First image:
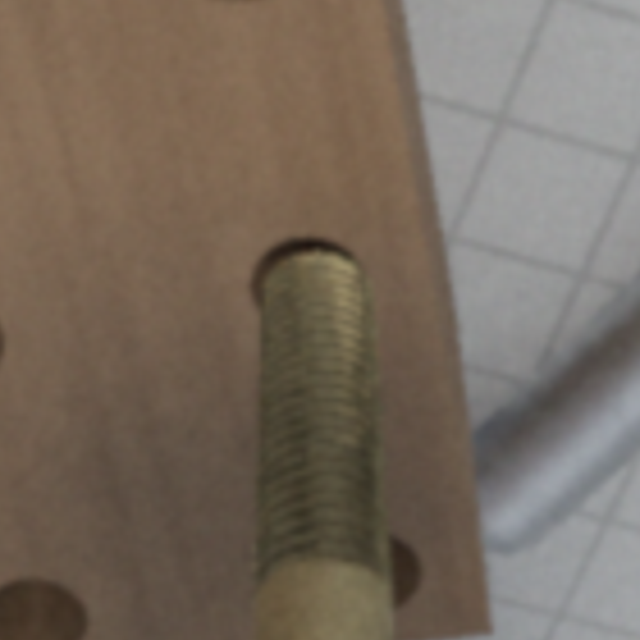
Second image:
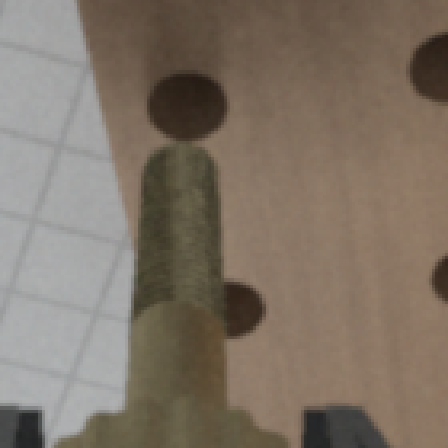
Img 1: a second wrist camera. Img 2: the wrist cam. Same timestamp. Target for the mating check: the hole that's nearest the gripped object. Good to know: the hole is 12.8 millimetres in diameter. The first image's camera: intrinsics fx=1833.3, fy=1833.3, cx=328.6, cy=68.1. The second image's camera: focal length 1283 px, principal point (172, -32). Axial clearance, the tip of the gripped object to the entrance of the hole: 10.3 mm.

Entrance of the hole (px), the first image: (308, 286)
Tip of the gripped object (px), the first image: (317, 295)
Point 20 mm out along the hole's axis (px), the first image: (306, 395)
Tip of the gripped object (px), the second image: (180, 174)
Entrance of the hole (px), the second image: (187, 107)
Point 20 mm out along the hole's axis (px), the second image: (188, 182)
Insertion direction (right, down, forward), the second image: [0.00, -0.43, 0.90]
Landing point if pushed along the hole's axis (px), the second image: (180, 137)
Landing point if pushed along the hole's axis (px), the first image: (318, 243)
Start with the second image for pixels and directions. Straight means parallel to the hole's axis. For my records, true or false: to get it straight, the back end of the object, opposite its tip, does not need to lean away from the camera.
False
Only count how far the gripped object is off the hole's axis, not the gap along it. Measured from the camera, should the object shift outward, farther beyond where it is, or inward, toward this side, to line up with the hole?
Inward
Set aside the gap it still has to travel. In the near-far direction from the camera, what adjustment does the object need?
Move it nearer the camera.
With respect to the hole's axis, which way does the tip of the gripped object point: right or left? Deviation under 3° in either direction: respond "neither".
neither
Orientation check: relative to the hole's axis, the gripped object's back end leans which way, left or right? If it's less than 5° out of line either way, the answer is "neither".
neither
